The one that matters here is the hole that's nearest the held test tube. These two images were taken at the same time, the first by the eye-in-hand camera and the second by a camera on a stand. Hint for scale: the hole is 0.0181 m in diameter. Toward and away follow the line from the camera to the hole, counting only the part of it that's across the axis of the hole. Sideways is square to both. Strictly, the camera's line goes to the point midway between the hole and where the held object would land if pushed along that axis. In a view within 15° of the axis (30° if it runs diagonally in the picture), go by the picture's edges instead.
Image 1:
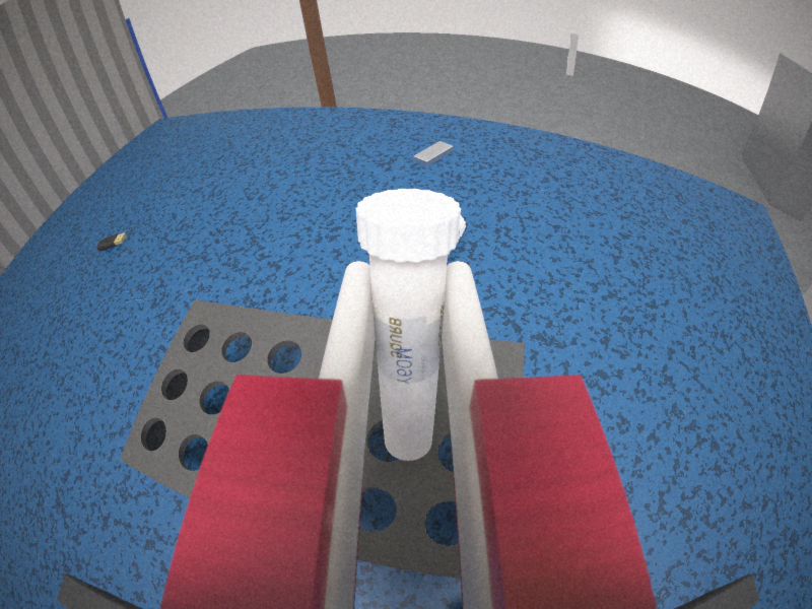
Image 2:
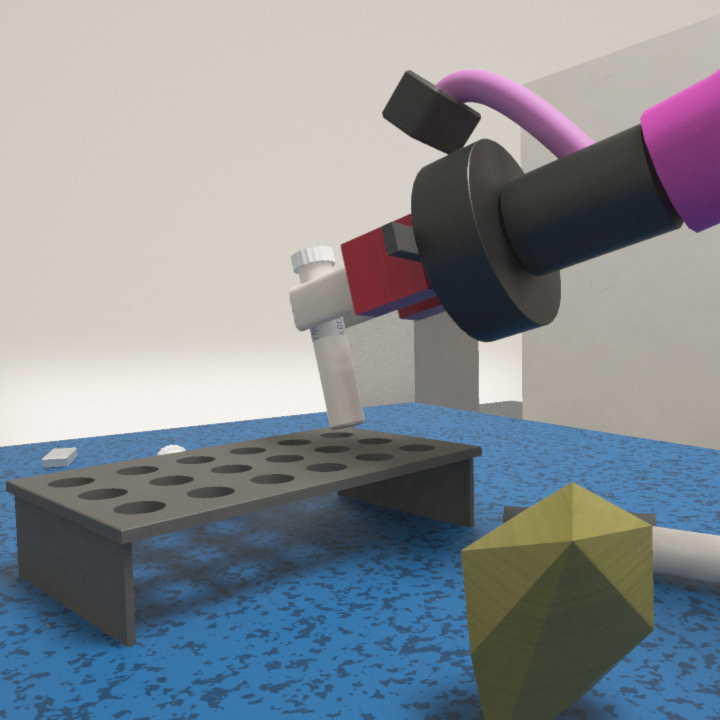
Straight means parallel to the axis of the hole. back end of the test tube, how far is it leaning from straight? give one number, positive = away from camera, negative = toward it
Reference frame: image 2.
+13°
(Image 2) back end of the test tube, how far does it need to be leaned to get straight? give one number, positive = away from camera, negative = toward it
-13°
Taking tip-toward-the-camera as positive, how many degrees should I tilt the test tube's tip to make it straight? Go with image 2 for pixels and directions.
-13 degrees
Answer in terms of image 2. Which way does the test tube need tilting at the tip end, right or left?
Left
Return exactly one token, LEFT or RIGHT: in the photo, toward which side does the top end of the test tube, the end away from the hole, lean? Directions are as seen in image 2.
LEFT
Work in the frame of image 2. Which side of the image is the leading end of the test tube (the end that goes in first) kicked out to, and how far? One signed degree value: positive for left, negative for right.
-10°
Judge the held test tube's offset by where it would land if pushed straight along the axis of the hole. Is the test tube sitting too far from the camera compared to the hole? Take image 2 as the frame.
Yes
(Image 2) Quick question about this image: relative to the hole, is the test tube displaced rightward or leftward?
It's displaced rightward.
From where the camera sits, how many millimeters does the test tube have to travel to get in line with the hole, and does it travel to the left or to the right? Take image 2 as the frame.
8.0 mm, to the left
